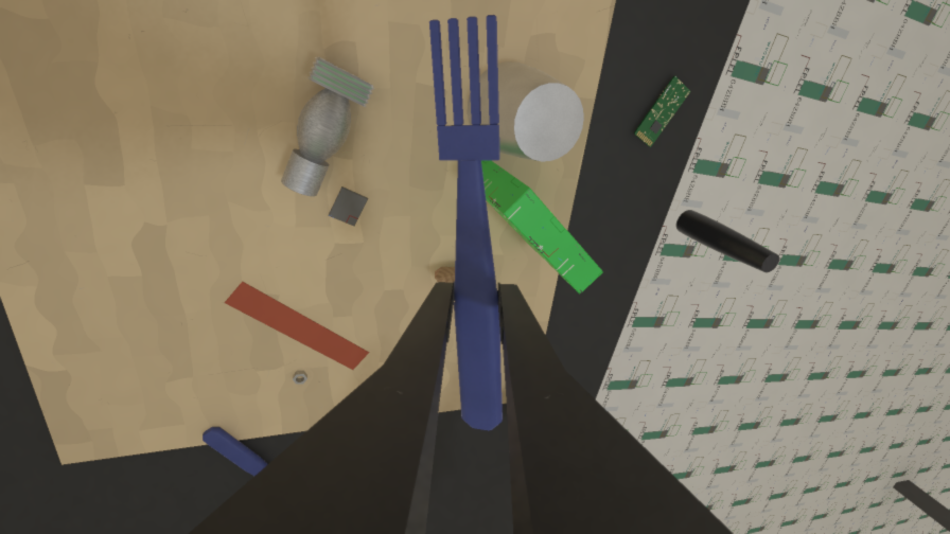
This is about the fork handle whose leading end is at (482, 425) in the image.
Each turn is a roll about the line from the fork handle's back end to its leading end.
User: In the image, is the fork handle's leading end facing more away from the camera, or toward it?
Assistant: Away
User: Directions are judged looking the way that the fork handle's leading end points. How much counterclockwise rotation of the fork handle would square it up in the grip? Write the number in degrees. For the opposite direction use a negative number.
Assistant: 14.1
